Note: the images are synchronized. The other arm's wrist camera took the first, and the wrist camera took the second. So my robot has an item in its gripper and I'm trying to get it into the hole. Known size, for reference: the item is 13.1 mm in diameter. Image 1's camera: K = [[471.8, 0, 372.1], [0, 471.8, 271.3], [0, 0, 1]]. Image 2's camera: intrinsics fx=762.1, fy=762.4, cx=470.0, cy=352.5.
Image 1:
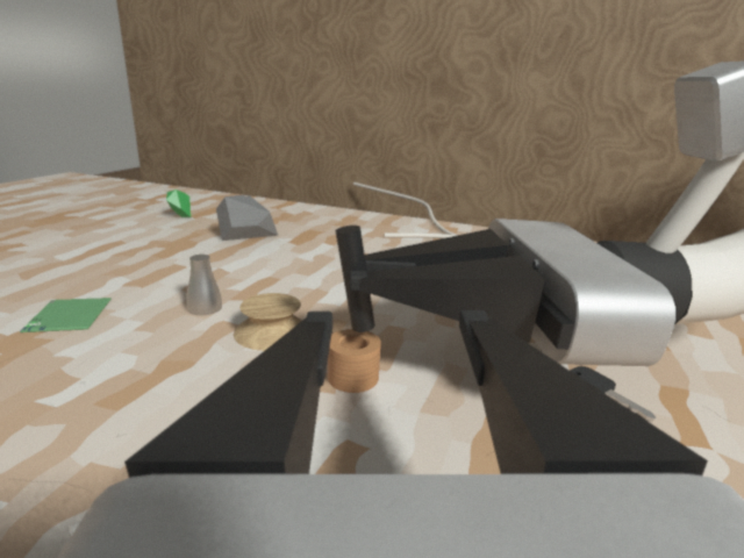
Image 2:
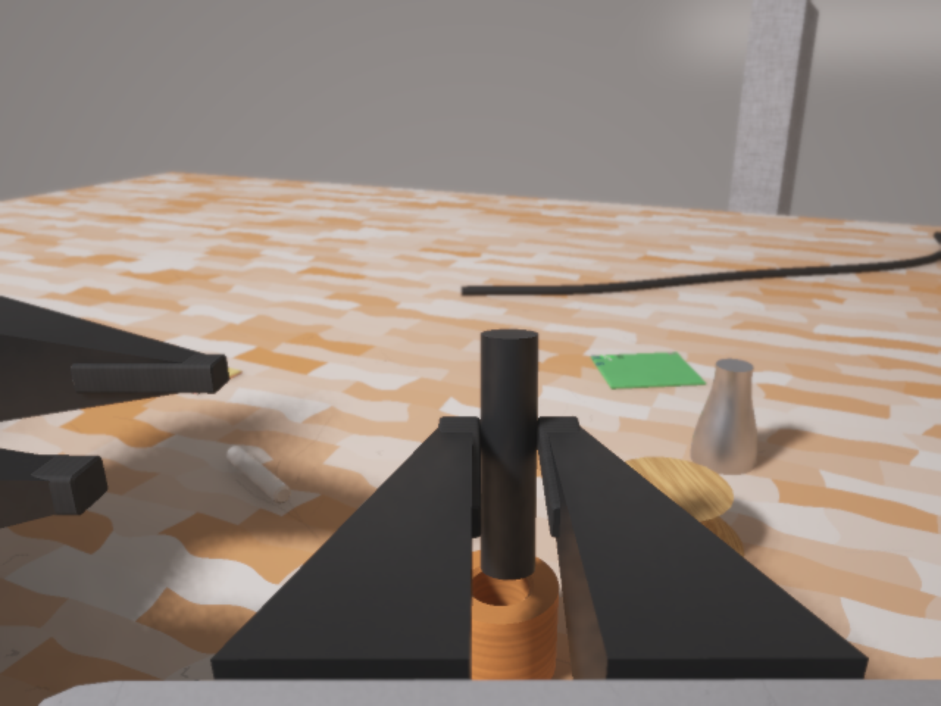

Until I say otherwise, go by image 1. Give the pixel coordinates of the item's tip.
[363, 326]

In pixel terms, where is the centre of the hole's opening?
[354, 341]

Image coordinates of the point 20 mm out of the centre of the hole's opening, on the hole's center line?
[355, 308]

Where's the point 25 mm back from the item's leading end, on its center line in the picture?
[356, 284]

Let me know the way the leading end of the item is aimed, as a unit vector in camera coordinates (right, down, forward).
[0.13, 0.92, 0.38]

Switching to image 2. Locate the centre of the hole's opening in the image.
[499, 583]

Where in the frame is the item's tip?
[507, 566]

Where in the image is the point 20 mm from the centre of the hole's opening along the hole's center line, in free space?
[500, 513]

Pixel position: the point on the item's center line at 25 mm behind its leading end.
[508, 466]

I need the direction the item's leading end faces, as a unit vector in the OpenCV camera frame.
[0.00, 0.98, 0.20]

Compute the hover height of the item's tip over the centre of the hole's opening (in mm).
8.5

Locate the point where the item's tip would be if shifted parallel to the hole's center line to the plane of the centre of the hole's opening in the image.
[507, 596]

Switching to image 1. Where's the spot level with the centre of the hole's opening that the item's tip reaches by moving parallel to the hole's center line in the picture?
[362, 339]

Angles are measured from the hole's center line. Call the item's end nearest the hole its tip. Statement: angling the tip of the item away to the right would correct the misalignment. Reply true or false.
false

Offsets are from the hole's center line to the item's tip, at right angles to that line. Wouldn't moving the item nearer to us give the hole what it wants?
Yes

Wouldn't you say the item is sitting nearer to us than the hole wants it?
No

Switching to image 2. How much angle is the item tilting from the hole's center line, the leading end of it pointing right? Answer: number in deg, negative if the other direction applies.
0

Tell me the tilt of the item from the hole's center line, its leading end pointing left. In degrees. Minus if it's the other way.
0
